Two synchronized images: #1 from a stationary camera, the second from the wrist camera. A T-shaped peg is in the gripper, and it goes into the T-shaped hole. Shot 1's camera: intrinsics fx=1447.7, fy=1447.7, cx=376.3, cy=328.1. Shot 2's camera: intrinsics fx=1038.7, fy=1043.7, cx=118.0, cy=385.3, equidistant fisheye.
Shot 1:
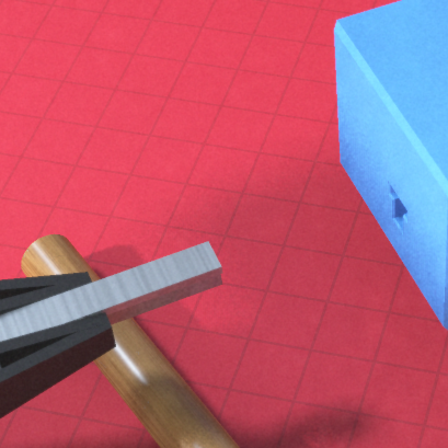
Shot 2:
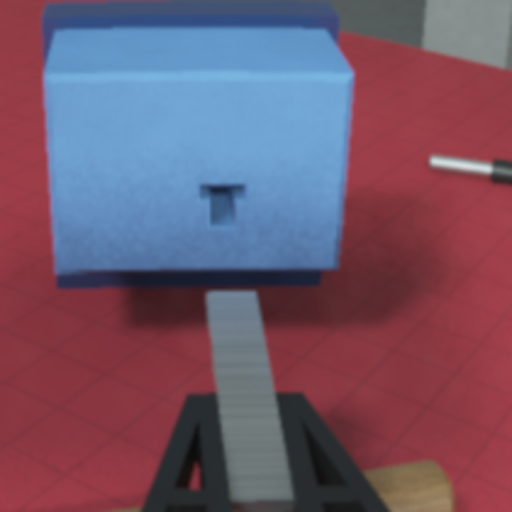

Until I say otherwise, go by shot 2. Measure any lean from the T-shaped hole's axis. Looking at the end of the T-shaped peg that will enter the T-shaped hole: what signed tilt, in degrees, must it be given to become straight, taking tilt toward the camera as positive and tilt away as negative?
-1.5°
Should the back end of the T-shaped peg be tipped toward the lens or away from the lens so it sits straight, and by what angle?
Toward the lens, 1.5°
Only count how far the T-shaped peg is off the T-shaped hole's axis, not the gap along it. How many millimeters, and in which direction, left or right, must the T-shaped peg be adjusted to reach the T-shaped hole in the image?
1.5 mm, right
